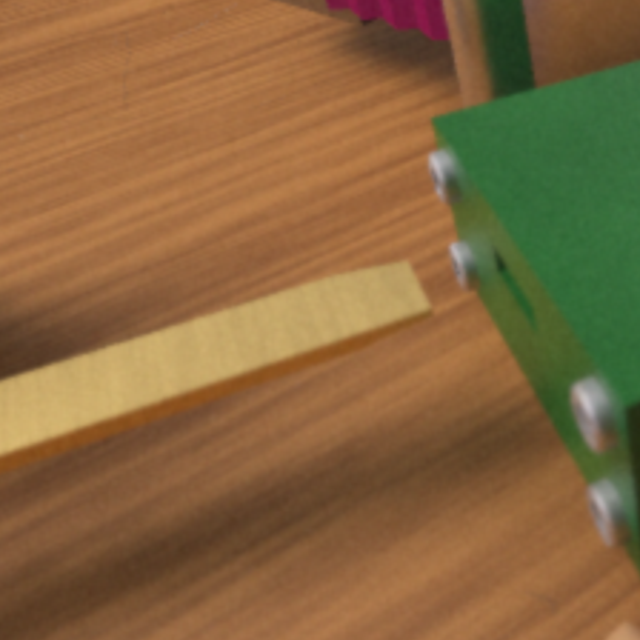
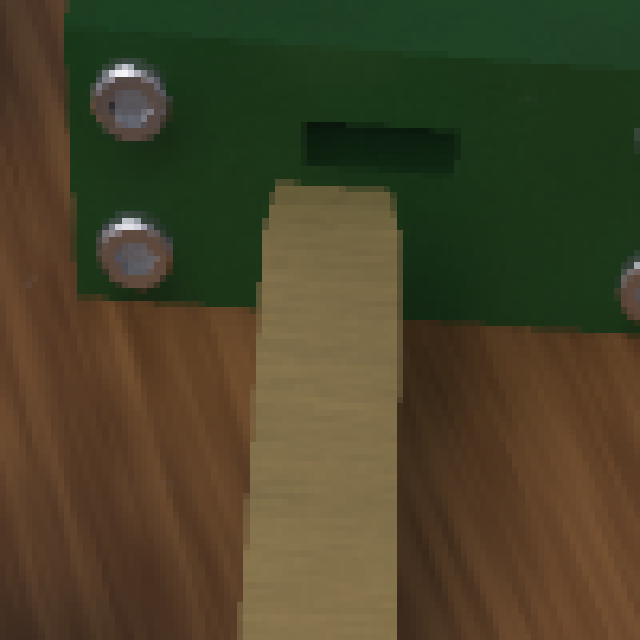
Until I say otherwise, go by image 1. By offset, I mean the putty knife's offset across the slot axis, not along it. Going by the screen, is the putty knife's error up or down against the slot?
The error is up on the screen.

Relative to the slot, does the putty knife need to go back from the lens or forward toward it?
Forward toward the lens, 2.3 mm.
